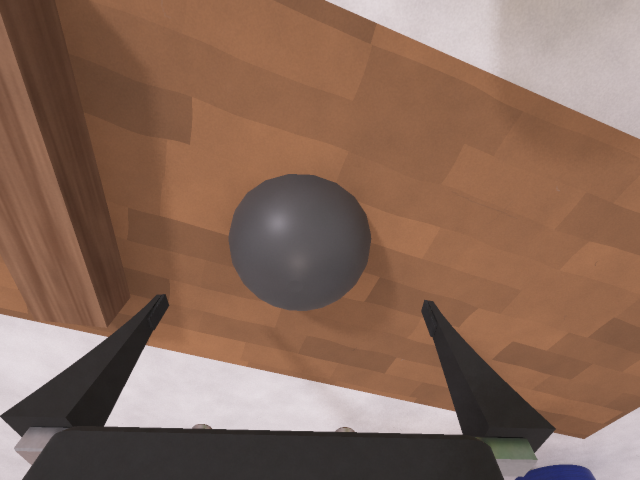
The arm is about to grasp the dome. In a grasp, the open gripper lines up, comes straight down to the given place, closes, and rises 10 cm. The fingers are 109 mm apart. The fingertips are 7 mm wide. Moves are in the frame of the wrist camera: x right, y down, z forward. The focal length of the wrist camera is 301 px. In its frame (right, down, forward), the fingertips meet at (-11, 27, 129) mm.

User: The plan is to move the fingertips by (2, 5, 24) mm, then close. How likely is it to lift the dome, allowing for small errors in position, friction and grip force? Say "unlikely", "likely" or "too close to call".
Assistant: unlikely

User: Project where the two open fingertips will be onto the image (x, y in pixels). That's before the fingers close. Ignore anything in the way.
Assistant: (196, 299) and (411, 304)

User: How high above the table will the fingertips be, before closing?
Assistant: 15 mm
